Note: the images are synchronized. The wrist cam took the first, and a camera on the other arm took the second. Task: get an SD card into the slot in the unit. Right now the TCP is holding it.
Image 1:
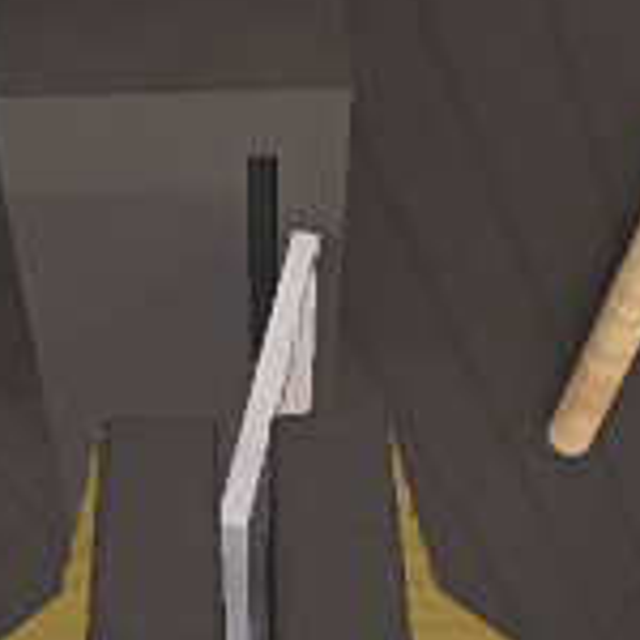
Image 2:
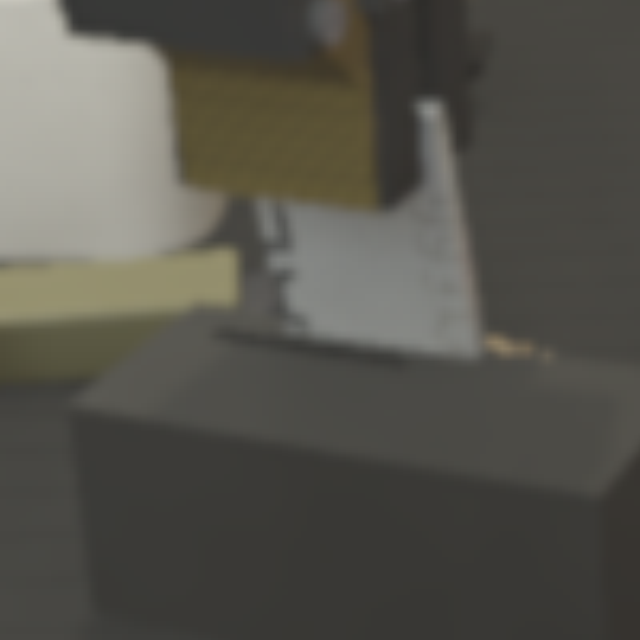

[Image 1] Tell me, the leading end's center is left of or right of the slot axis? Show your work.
Leading end at [302, 330], slot at [262, 267]
Gap along the axis ≈ 0.4 mm
Pushed straight in, it lands at [302, 327]
Its miss has a component of 37.2 px right
Scale that way ≈ 10.93 px/mm
Offset = 37.2 / 10.93 = 3.4 mm
Answer: right
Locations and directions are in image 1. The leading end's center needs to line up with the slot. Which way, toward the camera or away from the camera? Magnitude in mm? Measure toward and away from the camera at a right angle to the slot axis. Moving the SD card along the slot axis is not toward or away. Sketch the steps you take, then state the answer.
Image 1: leading end at [302, 330], slot at [262, 267]
Image 2: leading end at [383, 340], slot at [308, 347]
Let g be the gap along the axis, d the offset away from image 1's camera, and s the offset to the right in image 1
s ≈ 3.4 mm
In image 1 it looks 6.0 mm out along the axis: 0.68 g + 0.73 d - 0.02 s = 6.0
In image 2 it looks 0.2 mm out along the axis: 0.9 g - 0.19 d + 0.38 s = 0.2
Solving: g = 0.5 mm, d = 7.9 mm
Answer: toward, 7.9 mm
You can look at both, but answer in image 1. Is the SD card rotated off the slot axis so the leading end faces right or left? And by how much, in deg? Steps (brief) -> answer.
Leading end at [302, 330]
30 mm back along its center line: [239, 593]
If it were straight, that would be at [318, 600]
The difference has a component of 78.0 px left
At about 12.47 px/mm, that's 78.0 / 12.47 = 6.3 mm
Its rear end leans asin(6.3 / 30) = 12° that way, so its leading end points right
Answer: right, 12°
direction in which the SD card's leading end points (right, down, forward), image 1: [0.21, -0.78, 0.58]
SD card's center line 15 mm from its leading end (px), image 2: [361, 230]
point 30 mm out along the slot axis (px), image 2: [288, 98]
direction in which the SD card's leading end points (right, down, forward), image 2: [0.17, 0.87, 0.46]
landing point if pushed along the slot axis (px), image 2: [384, 343]
